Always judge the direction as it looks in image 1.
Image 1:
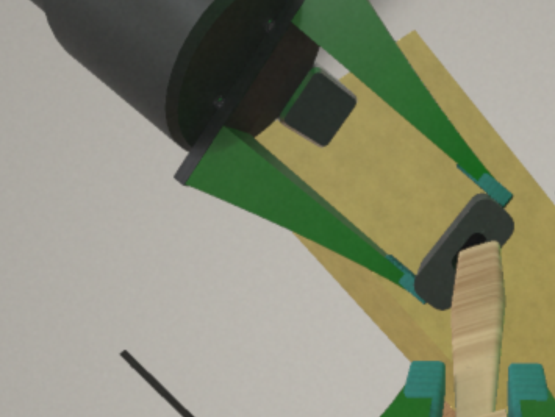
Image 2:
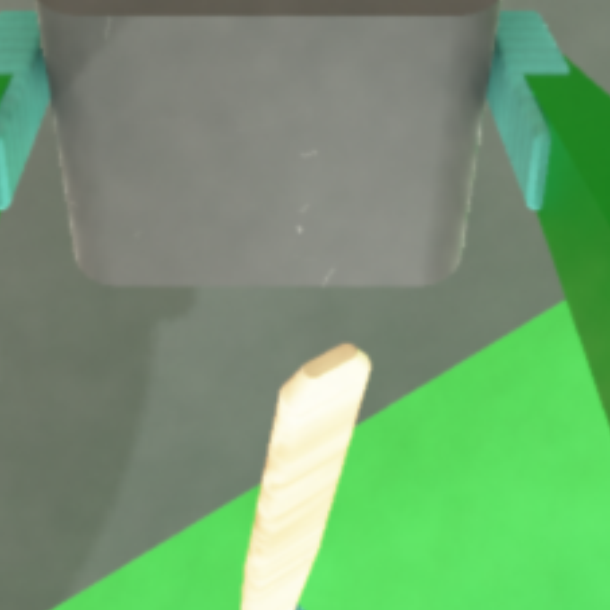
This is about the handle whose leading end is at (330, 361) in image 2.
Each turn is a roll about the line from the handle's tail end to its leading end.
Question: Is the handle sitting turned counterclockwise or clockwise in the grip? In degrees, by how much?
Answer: counterclockwise, 19°
